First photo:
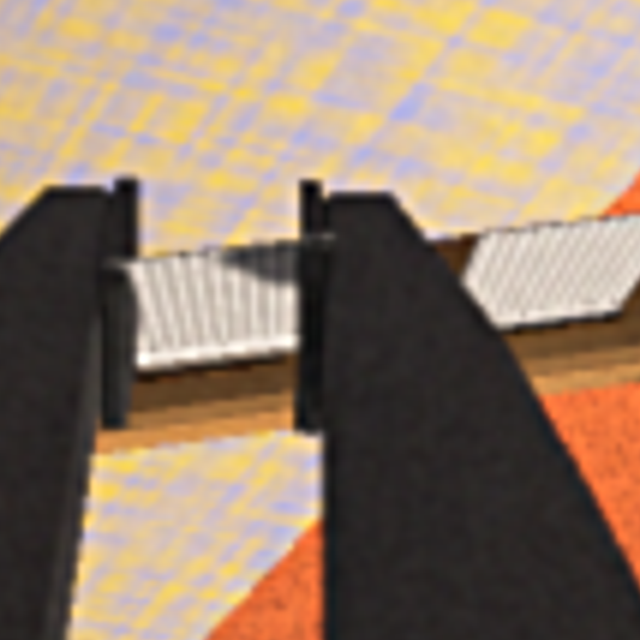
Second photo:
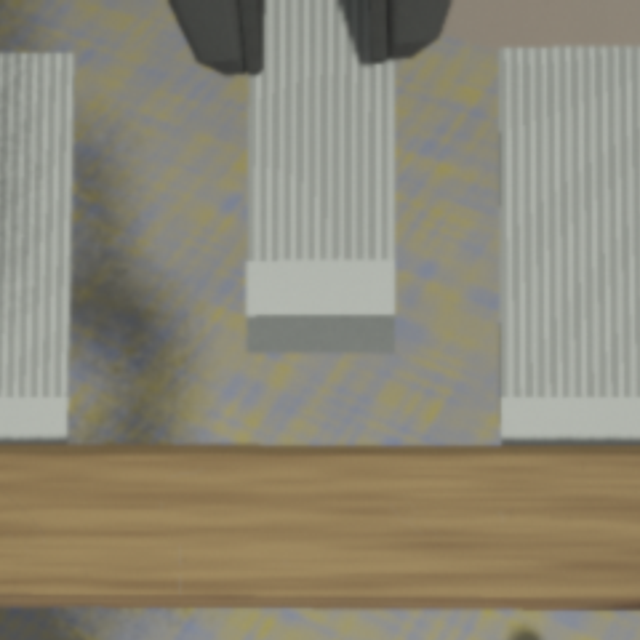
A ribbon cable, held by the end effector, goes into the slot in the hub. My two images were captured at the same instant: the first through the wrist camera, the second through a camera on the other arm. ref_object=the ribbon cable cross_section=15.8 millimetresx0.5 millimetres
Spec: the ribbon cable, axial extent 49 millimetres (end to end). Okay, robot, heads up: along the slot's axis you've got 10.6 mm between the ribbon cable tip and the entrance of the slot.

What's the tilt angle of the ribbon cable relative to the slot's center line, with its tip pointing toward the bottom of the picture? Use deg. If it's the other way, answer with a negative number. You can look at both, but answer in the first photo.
0

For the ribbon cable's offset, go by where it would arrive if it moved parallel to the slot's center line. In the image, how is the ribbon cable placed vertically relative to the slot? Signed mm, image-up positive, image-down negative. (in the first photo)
-1 mm

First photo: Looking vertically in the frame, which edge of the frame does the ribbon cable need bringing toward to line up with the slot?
The top edge

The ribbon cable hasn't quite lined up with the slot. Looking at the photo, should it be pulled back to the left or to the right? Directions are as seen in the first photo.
It should be pulled back to the left.

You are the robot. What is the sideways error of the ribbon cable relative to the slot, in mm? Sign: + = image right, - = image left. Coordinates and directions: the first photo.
+4 mm

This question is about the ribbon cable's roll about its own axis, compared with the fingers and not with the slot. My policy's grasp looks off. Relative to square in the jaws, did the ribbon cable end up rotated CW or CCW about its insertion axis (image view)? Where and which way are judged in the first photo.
CCW

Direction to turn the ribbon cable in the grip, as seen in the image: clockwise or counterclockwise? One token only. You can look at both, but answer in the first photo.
clockwise
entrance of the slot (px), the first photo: (188, 364)
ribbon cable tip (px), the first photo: (231, 357)
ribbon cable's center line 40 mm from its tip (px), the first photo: (221, 273)
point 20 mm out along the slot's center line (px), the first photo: (180, 329)
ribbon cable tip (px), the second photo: (320, 352)
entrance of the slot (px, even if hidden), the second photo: (282, 452)
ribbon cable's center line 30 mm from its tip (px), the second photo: (321, 81)
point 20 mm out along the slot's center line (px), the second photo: (283, 271)
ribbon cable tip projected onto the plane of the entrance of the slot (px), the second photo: (320, 449)
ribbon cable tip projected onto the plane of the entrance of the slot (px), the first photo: (233, 375)
